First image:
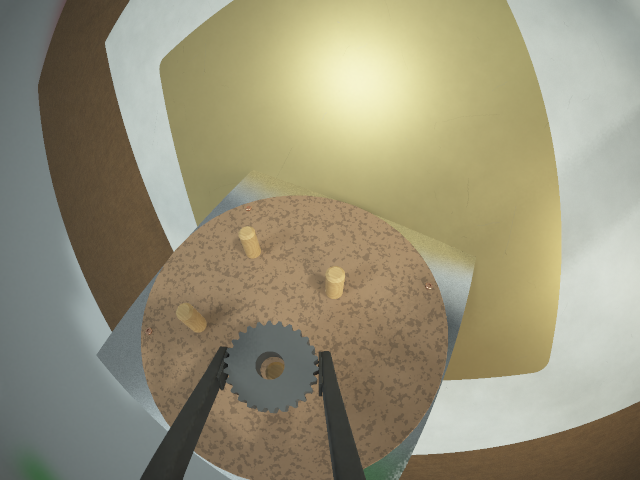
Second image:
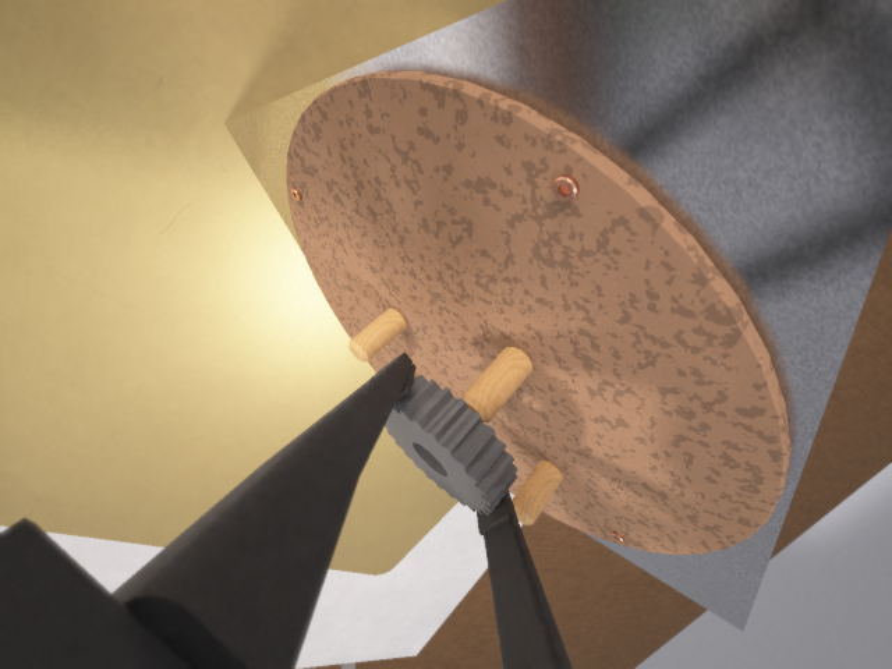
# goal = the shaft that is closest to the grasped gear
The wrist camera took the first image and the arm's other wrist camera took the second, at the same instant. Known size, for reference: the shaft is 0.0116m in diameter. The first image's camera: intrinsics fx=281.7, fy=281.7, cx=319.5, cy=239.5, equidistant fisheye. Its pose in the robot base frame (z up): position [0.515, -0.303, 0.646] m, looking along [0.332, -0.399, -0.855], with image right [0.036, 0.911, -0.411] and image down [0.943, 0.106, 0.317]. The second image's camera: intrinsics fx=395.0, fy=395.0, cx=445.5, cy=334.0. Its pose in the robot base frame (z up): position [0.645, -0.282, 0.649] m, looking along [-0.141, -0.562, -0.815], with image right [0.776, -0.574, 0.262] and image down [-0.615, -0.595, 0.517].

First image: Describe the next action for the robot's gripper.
It's lined up and straight, so slide it straight on.
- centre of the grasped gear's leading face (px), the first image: (274, 369)
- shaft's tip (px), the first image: (275, 372)
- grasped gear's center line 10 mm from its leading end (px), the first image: (270, 366)
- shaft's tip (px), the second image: (471, 412)
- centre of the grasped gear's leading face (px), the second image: (456, 429)
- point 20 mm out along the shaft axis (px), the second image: (427, 463)
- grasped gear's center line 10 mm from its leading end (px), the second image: (433, 454)
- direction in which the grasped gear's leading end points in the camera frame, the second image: [0.65, -0.62, 0.44]
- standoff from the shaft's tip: 7.1 mm
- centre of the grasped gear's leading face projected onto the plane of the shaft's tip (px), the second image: (471, 412)
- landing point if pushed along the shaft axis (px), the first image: (276, 372)
